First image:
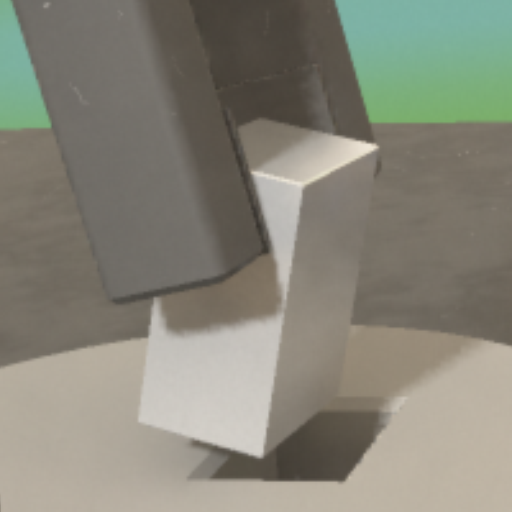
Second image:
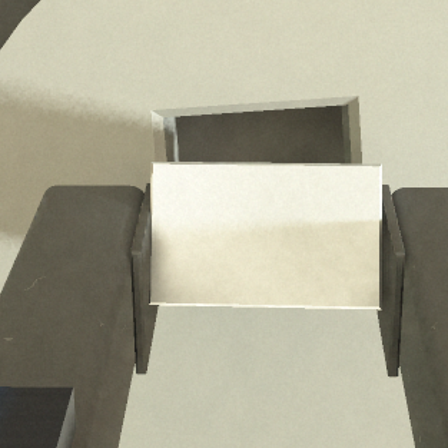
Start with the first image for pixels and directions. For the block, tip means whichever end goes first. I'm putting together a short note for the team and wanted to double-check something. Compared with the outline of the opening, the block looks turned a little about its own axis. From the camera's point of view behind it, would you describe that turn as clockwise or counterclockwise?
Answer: Clockwise
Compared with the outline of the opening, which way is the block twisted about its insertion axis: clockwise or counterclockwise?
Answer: It's twisted clockwise.
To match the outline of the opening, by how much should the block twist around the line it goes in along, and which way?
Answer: Anticlockwise, 4°.
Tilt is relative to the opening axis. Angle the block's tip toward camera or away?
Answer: toward
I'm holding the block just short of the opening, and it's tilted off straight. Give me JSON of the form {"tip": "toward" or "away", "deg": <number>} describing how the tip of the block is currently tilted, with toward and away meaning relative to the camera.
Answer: {"tip": "away", "deg": 3}
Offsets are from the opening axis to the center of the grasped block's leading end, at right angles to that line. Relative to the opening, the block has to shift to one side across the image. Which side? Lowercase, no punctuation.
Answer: right
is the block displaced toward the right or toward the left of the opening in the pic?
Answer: toward the left
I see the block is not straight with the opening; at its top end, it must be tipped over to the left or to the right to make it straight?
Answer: It must be tipped to the left.
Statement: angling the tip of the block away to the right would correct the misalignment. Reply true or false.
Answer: true
